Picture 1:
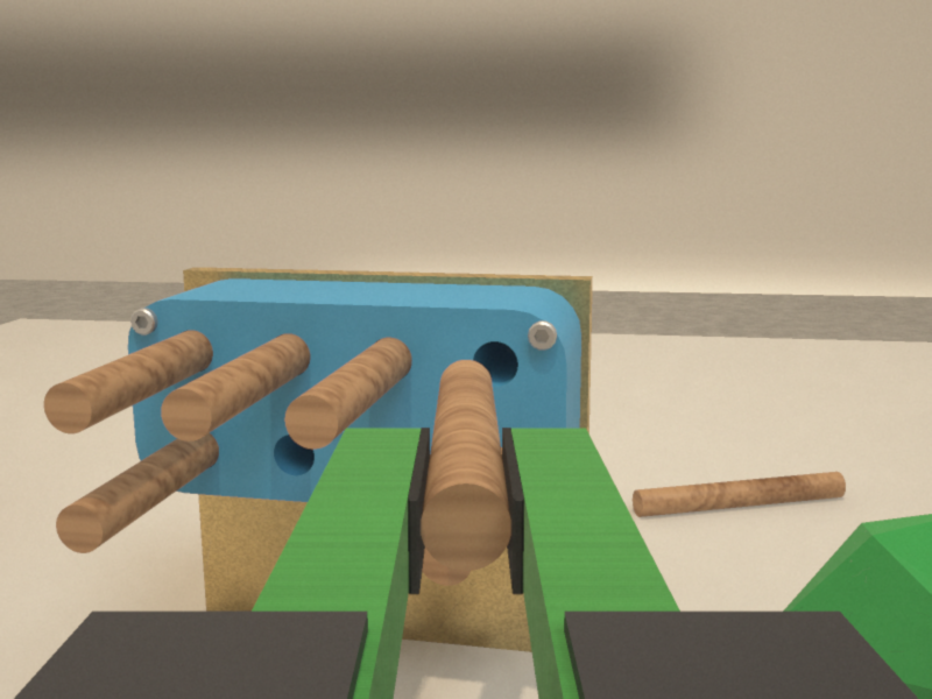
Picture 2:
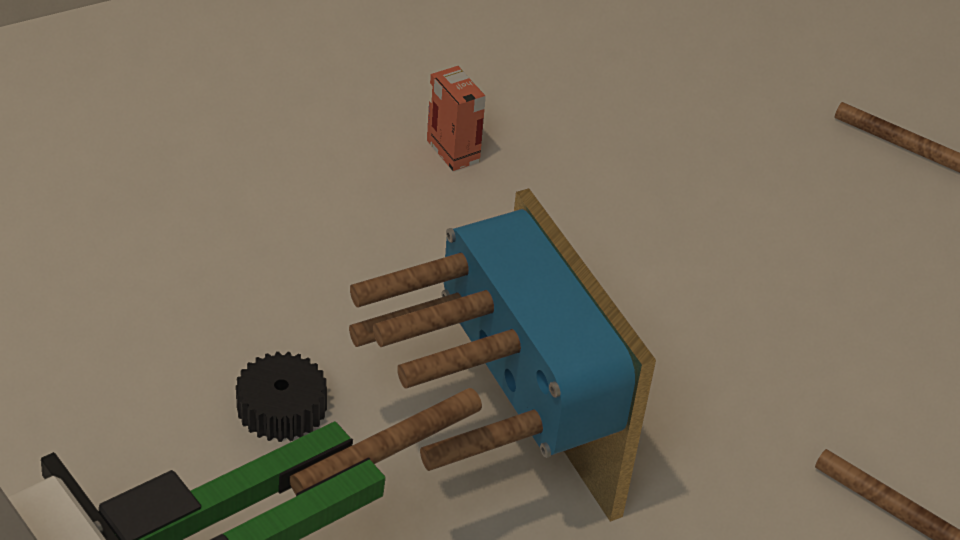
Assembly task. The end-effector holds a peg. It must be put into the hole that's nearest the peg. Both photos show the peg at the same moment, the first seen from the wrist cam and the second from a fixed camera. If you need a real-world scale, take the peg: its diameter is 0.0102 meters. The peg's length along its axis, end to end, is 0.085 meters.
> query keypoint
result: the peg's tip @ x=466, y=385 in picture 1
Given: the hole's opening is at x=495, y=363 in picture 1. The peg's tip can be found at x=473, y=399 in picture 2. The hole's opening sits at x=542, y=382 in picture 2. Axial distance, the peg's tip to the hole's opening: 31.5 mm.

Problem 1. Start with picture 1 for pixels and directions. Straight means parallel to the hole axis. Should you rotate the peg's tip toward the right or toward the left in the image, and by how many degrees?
Toward the right, 12°

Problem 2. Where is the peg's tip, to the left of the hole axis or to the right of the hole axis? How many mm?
left, 0.2 mm

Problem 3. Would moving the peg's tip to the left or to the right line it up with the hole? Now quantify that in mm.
right, 0.2 mm

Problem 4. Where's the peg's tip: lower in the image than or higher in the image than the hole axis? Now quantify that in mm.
higher, 3.0 mm

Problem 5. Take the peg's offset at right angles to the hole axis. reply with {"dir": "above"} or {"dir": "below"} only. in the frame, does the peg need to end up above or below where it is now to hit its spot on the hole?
{"dir": "below"}

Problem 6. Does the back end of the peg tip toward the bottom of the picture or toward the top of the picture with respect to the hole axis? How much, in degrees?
up, 4°
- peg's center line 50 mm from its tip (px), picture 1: x=466, y=449
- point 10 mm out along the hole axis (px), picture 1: x=487, y=374
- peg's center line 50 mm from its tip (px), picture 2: x=372, y=450
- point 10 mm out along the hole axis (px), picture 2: x=520, y=389
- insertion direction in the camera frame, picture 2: [0.90, -0.27, 0.36]
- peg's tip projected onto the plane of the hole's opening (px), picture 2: x=542, y=376
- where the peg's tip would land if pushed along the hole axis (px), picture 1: x=494, y=351
